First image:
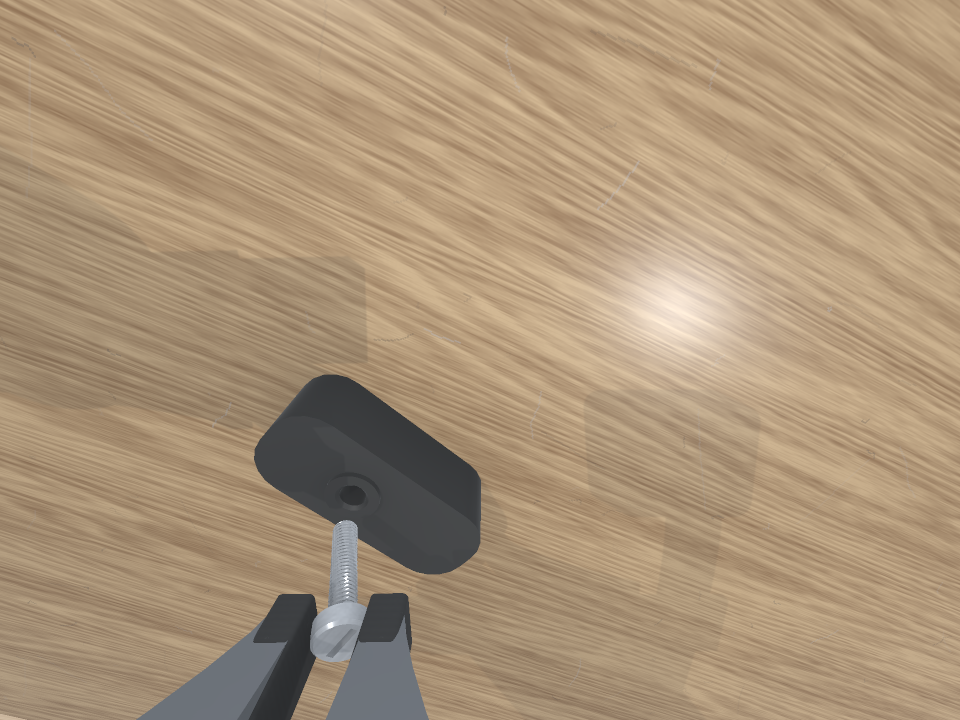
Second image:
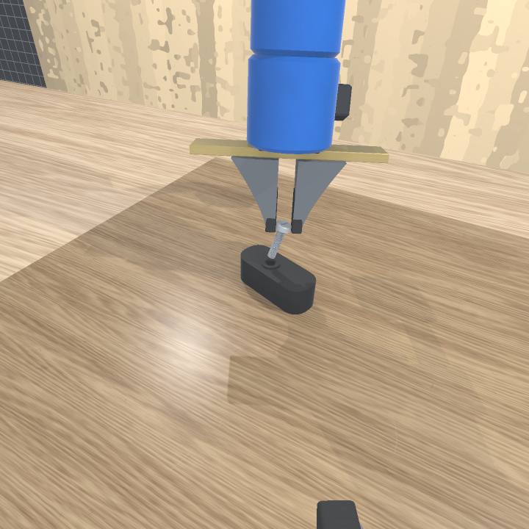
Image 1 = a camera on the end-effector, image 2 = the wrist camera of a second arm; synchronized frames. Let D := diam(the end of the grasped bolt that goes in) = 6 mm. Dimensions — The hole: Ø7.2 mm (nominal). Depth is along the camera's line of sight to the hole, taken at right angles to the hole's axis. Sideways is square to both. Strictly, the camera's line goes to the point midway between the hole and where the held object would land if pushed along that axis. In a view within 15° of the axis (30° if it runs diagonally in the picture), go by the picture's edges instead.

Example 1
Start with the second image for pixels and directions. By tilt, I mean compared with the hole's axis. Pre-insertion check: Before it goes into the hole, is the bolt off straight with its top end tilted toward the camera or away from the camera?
Its top end is tilted 1.9° away from the camera.

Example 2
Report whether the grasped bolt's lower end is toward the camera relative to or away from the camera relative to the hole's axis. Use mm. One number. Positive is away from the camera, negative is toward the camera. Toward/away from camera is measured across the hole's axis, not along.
-3

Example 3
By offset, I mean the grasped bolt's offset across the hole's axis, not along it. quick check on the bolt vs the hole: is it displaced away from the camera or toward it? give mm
toward the camera, 3 mm

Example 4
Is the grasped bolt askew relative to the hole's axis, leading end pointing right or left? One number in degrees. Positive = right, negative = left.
-16.3

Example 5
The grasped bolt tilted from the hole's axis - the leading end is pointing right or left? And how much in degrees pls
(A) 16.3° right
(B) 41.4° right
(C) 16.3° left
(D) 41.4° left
C
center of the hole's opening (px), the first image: (351, 498)
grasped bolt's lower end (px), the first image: (345, 528)
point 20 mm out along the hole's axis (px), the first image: (325, 563)
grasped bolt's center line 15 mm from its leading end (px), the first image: (343, 579)
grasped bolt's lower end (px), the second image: (271, 256)
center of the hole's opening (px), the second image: (270, 262)
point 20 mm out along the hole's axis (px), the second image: (271, 240)
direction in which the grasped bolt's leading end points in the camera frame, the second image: [-0.31, 0.77, 0.56]
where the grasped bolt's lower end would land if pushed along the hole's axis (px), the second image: (270, 264)
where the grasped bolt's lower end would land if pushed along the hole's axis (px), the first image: (354, 506)
